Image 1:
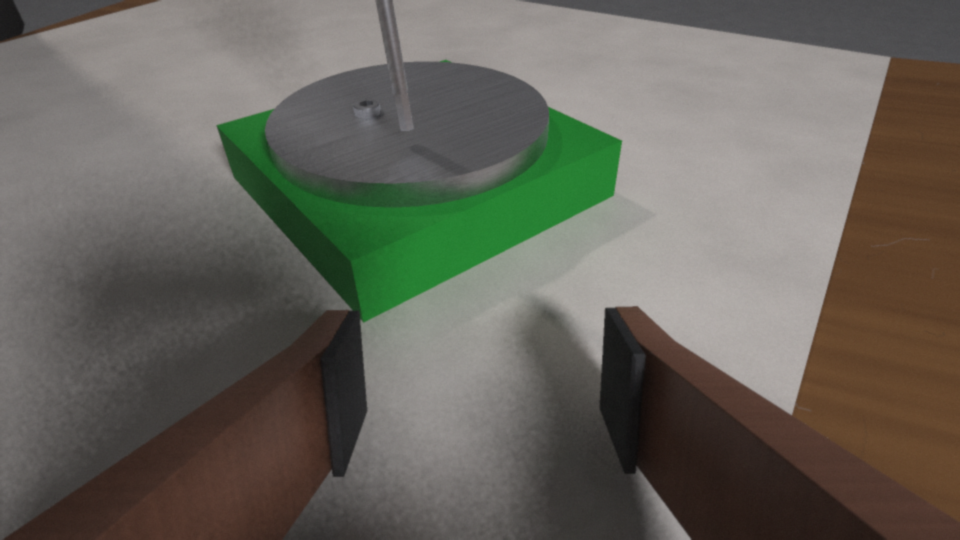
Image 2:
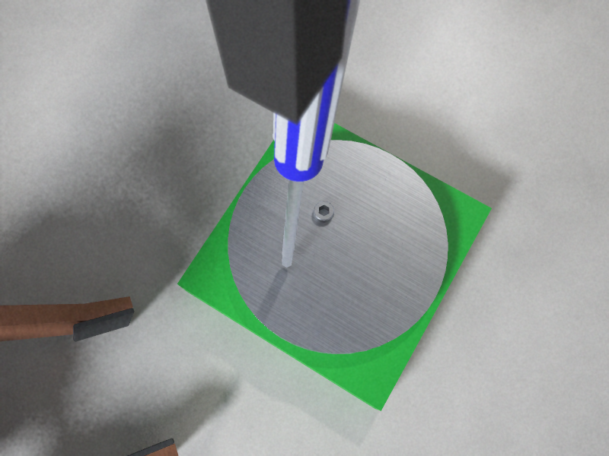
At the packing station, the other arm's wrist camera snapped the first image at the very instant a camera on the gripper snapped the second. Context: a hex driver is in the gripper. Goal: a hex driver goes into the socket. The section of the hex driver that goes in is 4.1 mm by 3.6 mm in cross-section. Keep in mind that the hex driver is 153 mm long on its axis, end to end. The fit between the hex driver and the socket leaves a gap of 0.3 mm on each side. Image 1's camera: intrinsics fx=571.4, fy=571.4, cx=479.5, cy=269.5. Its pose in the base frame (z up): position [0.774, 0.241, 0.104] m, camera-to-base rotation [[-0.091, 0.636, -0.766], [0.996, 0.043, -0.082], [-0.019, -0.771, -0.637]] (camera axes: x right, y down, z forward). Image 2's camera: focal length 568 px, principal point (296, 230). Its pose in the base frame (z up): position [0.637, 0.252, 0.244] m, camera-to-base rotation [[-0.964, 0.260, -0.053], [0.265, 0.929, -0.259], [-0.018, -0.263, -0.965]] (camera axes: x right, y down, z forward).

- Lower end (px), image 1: (407, 128)
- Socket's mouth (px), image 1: (366, 103)
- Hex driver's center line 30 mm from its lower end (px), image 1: (385, 10)
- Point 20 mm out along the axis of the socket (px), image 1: (355, 35)
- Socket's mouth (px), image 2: (324, 210)
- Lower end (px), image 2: (286, 262)
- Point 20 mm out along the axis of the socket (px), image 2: (325, 193)
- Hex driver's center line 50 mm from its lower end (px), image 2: (293, 208)
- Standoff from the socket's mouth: 1.4 mm
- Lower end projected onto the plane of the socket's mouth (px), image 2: (286, 263)
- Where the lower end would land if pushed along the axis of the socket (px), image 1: (407, 133)
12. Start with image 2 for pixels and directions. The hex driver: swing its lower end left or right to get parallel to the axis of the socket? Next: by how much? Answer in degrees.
Right, 4°
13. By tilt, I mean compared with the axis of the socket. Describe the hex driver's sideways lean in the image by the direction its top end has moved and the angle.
Right, 4°
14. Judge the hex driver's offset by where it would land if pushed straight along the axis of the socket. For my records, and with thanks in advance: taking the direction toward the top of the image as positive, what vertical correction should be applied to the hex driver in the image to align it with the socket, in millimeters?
+21.1 mm
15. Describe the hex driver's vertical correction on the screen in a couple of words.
Move it up
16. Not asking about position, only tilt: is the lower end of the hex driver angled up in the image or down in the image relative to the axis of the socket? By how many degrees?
Down, 7°
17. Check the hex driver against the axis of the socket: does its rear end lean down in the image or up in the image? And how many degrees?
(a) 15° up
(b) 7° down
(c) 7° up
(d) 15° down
c
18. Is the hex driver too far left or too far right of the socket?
left
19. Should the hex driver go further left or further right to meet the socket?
right
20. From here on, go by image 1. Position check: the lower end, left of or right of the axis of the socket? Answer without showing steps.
Right
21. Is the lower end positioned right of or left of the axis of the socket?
Right
